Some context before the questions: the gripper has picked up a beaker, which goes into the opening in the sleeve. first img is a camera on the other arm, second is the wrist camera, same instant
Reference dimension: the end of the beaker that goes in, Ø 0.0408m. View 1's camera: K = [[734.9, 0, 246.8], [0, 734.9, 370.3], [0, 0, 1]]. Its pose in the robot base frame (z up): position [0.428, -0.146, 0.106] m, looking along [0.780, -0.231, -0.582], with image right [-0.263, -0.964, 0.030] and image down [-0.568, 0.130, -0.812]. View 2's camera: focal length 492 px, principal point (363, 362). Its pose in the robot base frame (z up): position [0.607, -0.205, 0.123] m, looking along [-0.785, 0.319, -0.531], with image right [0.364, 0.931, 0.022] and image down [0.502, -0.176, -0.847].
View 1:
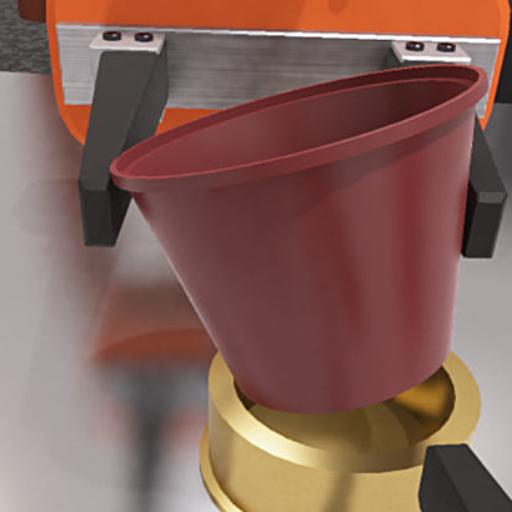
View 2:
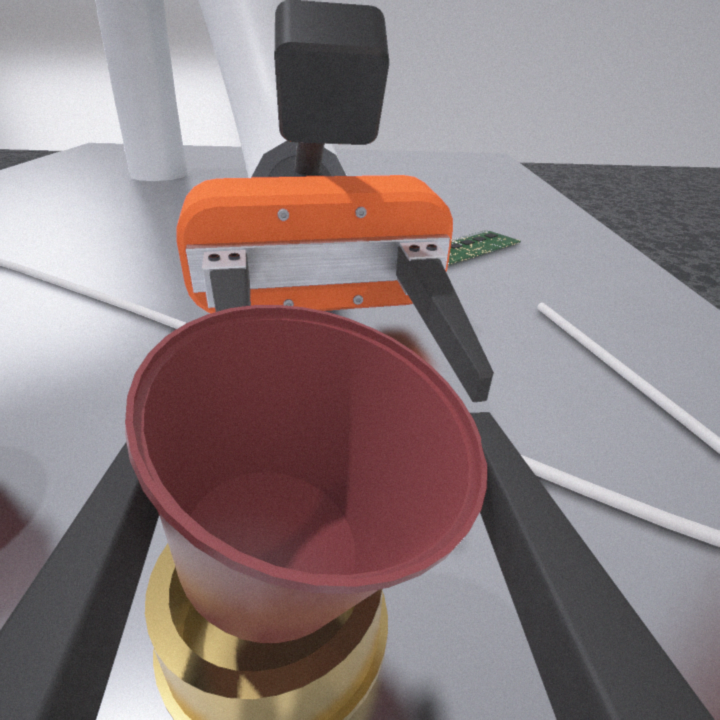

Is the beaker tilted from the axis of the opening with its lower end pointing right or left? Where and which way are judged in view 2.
left
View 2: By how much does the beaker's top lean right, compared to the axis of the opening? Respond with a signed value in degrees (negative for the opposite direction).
14.3
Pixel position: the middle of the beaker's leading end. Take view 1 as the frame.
(341, 354)
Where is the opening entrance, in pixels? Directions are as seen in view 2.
(268, 571)
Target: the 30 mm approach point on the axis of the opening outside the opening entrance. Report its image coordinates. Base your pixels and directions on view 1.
(361, 240)
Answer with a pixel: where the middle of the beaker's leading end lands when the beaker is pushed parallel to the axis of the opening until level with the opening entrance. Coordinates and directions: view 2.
(274, 565)
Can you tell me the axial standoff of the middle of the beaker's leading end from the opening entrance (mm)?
7.0 mm
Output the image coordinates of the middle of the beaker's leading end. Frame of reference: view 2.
(272, 545)
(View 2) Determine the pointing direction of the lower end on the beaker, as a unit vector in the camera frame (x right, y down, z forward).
[-0.31, 0.74, 0.59]
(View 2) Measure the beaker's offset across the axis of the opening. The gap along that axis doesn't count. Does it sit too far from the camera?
Yes.
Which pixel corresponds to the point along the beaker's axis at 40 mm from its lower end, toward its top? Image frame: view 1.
(296, 144)
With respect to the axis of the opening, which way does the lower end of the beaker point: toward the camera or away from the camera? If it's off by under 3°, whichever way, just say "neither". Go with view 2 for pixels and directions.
away
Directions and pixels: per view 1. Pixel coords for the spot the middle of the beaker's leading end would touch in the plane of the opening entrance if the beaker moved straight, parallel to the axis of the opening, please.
(337, 383)
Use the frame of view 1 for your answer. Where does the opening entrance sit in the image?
(343, 379)
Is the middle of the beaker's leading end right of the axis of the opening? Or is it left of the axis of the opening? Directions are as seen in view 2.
right
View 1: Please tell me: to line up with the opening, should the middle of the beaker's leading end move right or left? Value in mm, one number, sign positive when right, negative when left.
1.1
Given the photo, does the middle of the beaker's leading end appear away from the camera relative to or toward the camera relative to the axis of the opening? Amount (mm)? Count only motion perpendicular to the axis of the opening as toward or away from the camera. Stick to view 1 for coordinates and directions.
toward, 1.6 mm
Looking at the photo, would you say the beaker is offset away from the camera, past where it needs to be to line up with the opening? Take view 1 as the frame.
No
